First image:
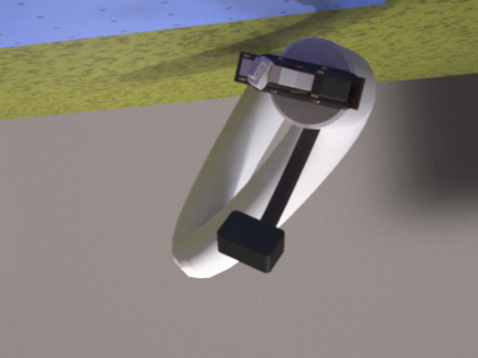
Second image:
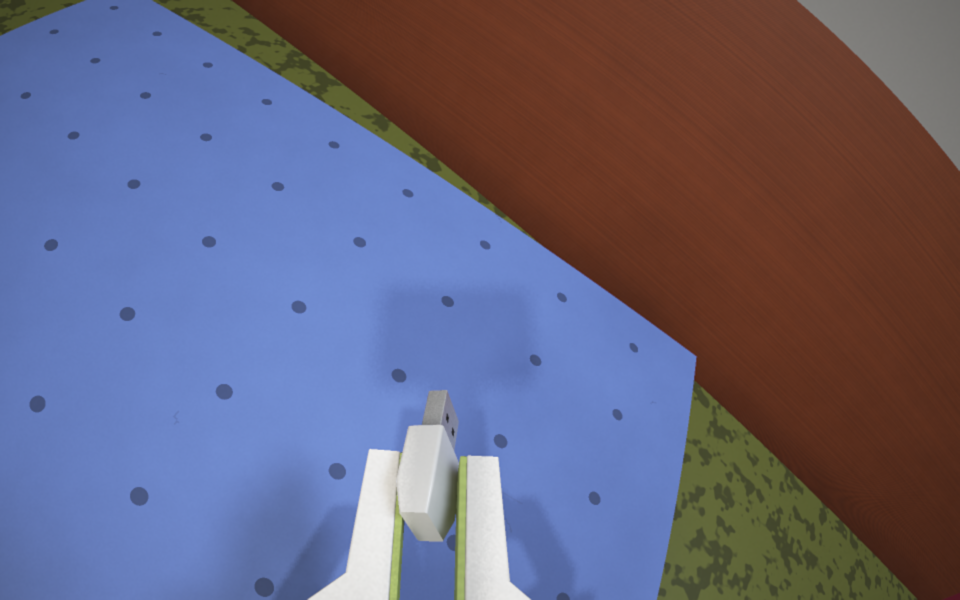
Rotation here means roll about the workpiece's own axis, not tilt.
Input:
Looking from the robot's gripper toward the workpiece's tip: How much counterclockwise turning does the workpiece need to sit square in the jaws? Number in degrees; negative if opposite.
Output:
-17
